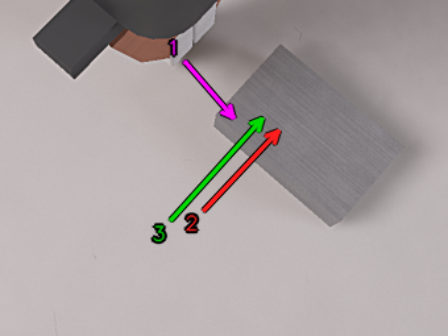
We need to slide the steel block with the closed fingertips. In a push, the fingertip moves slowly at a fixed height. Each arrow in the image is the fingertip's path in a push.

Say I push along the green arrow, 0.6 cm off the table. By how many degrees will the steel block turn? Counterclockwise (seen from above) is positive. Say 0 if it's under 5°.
-38
